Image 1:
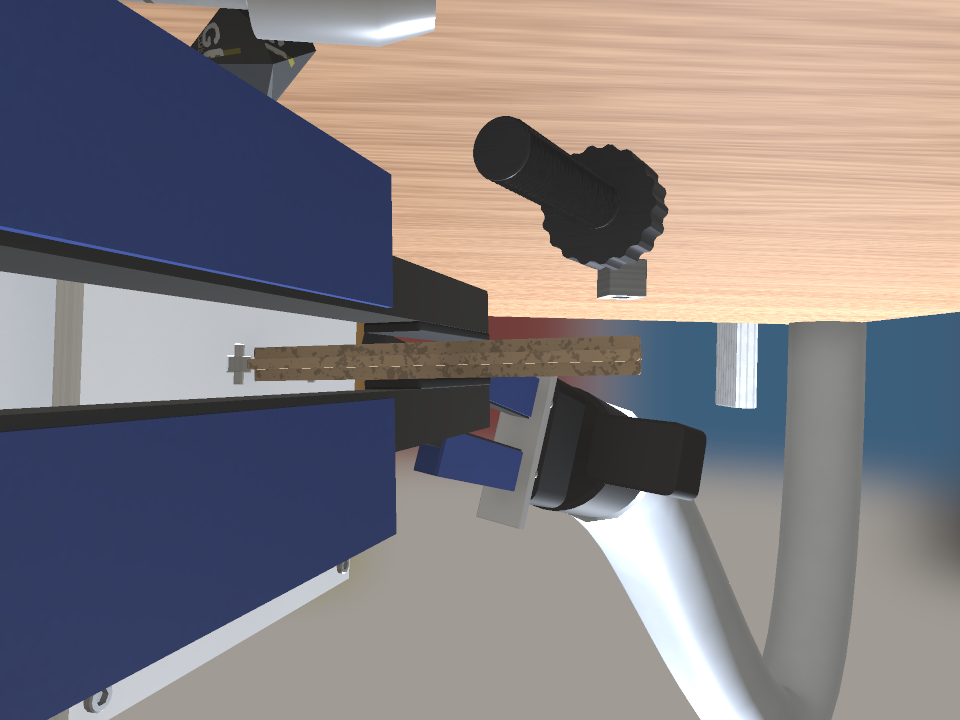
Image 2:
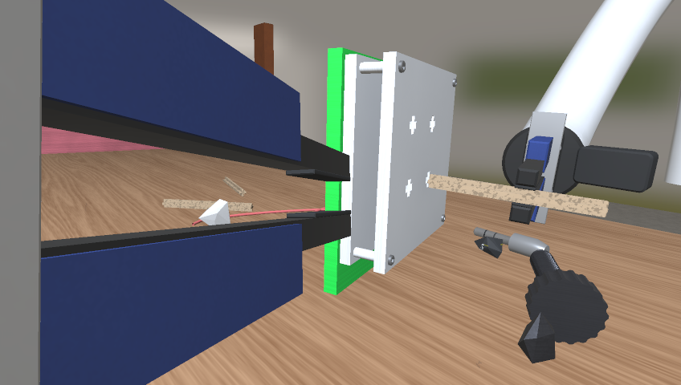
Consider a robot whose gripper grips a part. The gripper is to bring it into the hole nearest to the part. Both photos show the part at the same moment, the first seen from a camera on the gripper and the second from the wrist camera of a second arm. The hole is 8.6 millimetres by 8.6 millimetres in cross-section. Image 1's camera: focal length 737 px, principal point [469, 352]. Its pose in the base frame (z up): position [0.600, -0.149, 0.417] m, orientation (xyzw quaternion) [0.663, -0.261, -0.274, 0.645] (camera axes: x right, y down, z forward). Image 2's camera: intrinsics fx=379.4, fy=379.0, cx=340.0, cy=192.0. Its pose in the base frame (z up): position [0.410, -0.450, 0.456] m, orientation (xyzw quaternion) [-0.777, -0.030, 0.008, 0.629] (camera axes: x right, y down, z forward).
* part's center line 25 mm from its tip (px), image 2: [474, 187]
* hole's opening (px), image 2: [428, 179]
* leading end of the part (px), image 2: [429, 180]
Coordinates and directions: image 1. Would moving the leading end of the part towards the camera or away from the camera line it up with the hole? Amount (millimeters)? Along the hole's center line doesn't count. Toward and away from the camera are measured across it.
3.8 mm towards
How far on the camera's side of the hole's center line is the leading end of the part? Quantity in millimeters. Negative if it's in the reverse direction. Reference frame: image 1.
-3.8
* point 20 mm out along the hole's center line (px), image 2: [463, 183]
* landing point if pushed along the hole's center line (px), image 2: [426, 180]
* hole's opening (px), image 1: [239, 364]
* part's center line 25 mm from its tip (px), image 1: [356, 362]
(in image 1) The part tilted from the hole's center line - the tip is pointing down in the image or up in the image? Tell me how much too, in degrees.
3 degrees down
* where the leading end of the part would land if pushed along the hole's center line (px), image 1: [249, 364]
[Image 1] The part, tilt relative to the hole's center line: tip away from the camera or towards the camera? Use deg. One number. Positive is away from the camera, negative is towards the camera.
0
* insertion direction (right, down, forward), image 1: [-0.95, -0.02, 0.30]
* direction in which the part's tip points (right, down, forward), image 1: [-0.95, 0.03, 0.30]
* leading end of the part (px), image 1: [256, 364]
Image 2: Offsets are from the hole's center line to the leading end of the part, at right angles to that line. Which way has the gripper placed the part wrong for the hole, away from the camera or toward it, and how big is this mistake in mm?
Toward the camera, 3.7 mm.
